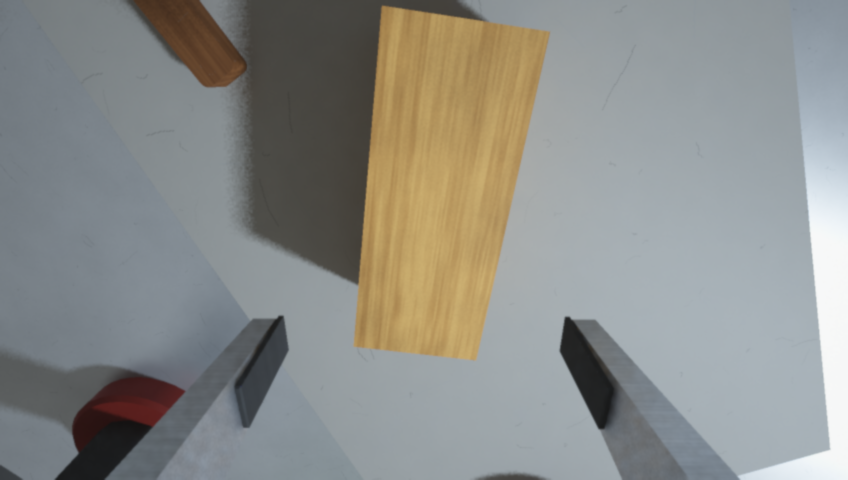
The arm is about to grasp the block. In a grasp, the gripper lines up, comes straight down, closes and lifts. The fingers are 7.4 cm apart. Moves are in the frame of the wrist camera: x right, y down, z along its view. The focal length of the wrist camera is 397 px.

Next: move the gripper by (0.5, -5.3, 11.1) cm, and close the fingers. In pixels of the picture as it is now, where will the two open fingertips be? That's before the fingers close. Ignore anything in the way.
(364, 188) and (499, 188)

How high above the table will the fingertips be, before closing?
1.2 cm

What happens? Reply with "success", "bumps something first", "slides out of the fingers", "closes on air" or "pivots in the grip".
success
